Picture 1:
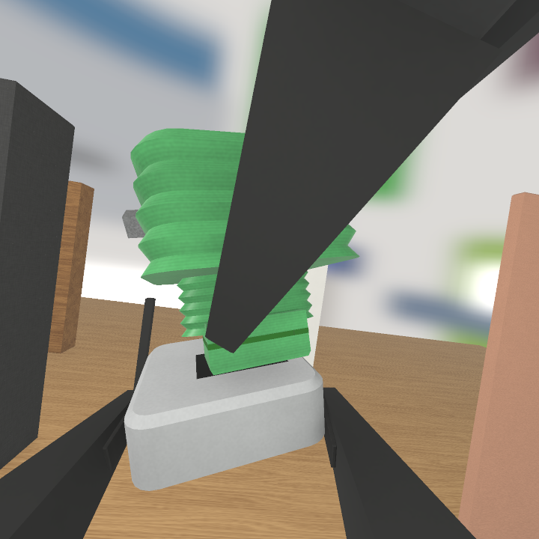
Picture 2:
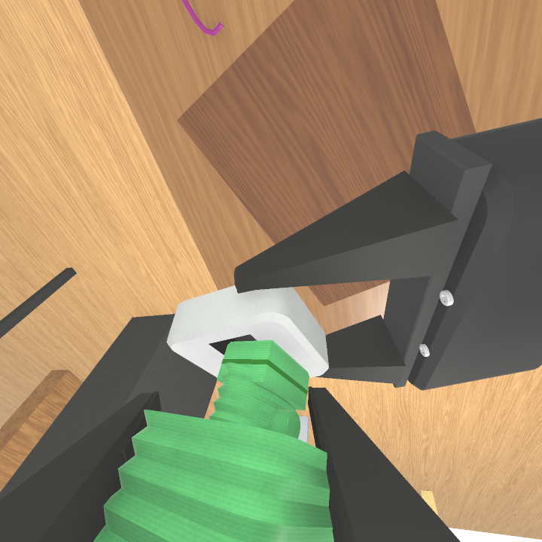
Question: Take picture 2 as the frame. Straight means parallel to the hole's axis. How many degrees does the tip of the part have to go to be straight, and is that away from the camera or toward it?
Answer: 6°, away from the camera
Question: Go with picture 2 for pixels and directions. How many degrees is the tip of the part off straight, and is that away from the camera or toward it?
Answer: 6°, toward the camera
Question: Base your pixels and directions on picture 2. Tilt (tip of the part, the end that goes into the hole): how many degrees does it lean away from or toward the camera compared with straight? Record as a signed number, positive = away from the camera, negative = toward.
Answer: -6°
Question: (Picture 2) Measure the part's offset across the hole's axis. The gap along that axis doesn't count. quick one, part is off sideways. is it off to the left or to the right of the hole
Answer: to the right
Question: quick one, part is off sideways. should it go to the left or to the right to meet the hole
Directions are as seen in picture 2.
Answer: to the left
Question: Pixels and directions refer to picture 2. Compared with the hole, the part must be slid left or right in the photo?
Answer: Left
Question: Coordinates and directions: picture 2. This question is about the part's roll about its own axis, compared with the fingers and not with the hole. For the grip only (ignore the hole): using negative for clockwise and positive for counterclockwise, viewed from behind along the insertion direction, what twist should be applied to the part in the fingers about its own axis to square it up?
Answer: -29°
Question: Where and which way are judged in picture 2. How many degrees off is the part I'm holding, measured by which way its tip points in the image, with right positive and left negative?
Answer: 10°
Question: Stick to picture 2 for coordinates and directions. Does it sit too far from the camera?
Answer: No.
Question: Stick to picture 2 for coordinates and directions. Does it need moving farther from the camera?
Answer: Yes.
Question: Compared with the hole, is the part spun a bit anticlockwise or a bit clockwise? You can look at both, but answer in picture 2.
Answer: anticlockwise
